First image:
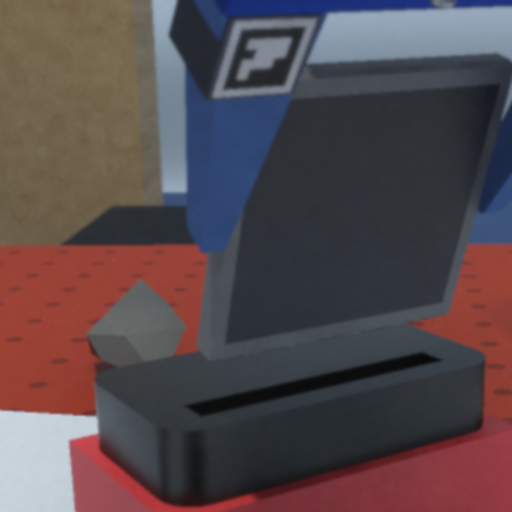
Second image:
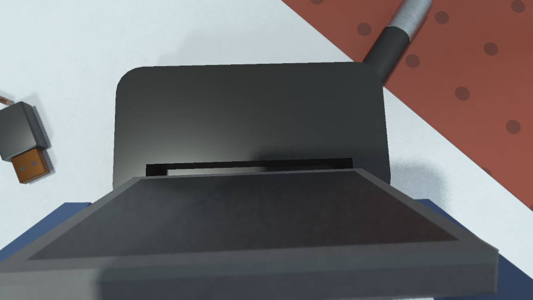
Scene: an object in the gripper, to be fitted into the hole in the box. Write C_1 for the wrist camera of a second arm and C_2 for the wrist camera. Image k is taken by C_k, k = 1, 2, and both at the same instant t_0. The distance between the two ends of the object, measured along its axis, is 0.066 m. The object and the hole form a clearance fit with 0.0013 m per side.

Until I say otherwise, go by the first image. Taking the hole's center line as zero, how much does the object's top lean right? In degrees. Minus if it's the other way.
10
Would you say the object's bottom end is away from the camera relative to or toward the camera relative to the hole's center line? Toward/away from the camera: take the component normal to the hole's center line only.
toward
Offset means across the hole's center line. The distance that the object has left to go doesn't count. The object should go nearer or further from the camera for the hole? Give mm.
Further, 3 mm.
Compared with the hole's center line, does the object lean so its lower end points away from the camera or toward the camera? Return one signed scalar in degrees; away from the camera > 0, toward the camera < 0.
14
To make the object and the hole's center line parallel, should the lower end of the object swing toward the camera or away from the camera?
toward
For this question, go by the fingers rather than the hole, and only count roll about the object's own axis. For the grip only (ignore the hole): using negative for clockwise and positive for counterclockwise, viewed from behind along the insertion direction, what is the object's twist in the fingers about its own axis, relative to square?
2°
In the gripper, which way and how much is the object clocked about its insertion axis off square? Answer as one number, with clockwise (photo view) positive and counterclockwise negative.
-2°
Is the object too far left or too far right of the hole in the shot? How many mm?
Right, 2 mm
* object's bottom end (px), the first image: (328, 333)
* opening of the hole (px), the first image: (320, 381)
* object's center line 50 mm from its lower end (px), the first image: (368, 135)
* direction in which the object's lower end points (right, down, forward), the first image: [-0.12, 0.82, 0.55]
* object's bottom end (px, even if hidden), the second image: (249, 182)
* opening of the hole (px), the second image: (250, 173)
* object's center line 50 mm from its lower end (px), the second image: (248, 243)
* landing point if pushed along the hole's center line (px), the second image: (250, 185)
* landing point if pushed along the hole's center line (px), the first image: (328, 386)
